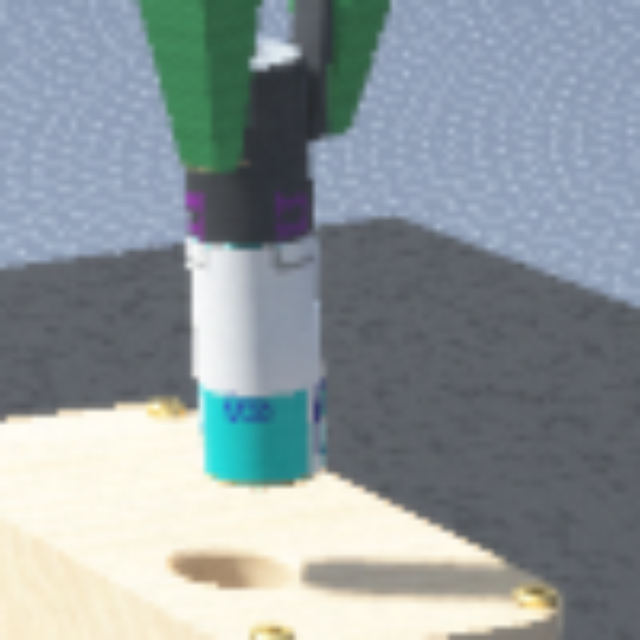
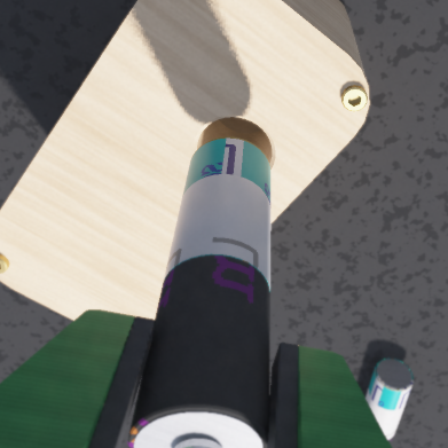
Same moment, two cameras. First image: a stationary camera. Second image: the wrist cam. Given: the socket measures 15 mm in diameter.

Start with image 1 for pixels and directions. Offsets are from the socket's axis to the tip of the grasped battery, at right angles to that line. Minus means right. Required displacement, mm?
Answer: 2.8 mm
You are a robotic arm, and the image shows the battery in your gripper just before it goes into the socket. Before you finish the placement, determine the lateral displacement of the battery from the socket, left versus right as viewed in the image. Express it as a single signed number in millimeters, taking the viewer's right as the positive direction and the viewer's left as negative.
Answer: +2.8 mm
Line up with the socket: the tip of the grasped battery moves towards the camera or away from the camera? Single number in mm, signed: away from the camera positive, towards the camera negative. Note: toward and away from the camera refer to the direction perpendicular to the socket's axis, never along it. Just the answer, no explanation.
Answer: 1.8
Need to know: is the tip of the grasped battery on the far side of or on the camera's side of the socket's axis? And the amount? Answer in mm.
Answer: Camera's side, 1.8 mm
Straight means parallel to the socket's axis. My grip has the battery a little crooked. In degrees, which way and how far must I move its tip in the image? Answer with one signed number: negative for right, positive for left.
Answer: 5°
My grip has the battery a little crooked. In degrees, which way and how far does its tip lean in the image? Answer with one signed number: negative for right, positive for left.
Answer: -5°
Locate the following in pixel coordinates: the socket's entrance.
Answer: (236, 566)
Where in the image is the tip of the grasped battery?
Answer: (264, 470)
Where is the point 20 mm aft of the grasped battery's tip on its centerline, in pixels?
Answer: (255, 306)
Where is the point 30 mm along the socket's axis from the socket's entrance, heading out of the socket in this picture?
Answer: (246, 321)
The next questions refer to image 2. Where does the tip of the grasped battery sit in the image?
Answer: (230, 170)
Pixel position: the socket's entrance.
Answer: (234, 152)
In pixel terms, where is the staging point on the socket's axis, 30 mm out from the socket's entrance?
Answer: (213, 246)
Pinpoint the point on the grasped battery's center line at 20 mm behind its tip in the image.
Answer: (221, 247)
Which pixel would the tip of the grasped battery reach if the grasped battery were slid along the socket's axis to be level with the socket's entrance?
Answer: (237, 138)
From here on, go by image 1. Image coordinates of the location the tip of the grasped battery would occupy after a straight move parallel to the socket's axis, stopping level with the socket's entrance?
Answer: (260, 573)
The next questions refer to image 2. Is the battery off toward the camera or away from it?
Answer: toward
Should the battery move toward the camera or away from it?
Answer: away
